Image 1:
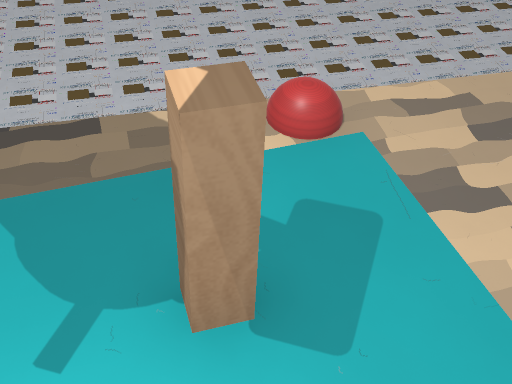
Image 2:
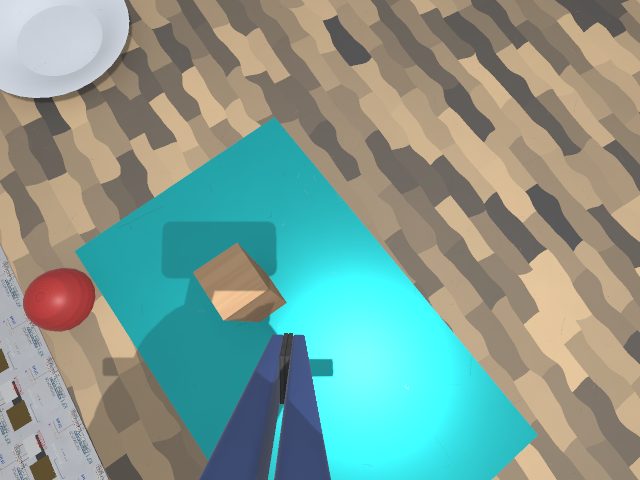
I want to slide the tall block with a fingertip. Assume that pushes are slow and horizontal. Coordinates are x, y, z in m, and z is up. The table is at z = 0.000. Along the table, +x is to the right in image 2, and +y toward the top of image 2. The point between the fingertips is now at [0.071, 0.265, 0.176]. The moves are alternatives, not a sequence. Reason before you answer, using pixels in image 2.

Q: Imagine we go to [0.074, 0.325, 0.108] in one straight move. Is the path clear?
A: Path of the gripper's tip: [288, 354] to [303, 241]
Height above the table: 0.176 m to 0.108 m
Nothing is in the way.
Answer: Yes

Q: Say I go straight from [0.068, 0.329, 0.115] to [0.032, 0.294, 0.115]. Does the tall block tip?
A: Center of mass: [251, 291]
Path: [293, 231] to [227, 291]
The push is 0.115 m up, and the edge of the base is 0.014 m past the center of mass.
Tipping takes table friction over about 0.1, and most tables have more.
Answer: Yes

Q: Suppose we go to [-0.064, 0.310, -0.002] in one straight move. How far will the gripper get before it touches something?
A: Path of the gripper's tip: [288, 354] to [150, 285]
Height above the table: 0.176 m to -0.002 m
After 0.064 m, a finger hits the tall block at [223, 320].
Answer: About 0.064 m
